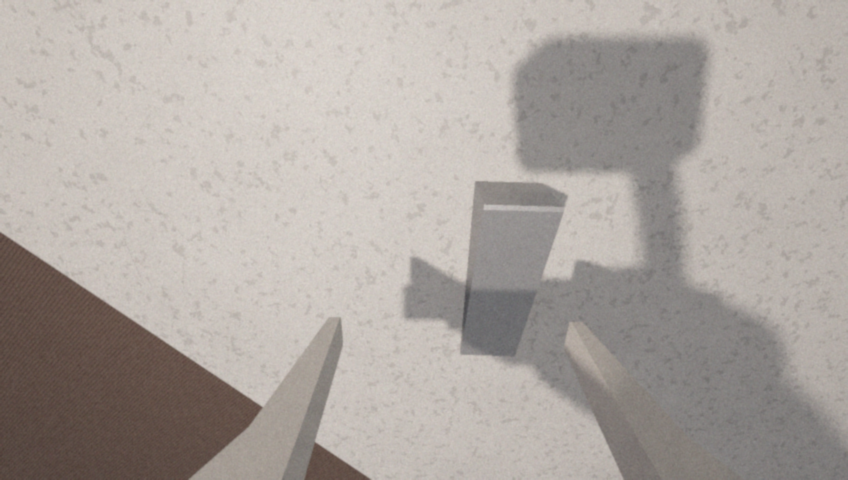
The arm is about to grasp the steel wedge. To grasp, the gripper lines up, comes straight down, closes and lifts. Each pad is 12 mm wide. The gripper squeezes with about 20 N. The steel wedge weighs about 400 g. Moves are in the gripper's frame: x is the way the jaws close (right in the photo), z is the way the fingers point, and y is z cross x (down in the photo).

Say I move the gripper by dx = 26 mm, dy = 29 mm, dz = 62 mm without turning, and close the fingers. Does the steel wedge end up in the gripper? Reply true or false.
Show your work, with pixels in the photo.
Open fingertips: (425, 296) and (568, 299)
Their height above the table: 6 mm
Way in: clear.
The fingers overlap it by 10 mm from their tips.
Width at the pads: 29 mm
Once gripped, the pads press on it head-on.
Weight: about 400 g
Center of mass: (503, 263), 22 mm horizontally from the middle of where it's gripped
The pads can hold that.
Answer: true

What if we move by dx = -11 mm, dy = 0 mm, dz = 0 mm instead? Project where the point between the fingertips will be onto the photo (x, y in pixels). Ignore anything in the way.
(418, 331)

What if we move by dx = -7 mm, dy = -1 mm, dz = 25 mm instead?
(430, 285)

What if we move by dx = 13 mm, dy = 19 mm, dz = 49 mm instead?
(474, 295)

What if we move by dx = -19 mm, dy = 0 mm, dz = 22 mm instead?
(400, 292)

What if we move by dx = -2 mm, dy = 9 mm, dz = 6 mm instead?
(446, 342)

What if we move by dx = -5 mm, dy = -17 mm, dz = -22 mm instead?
(441, 333)

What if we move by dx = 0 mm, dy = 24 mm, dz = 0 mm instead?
(450, 386)
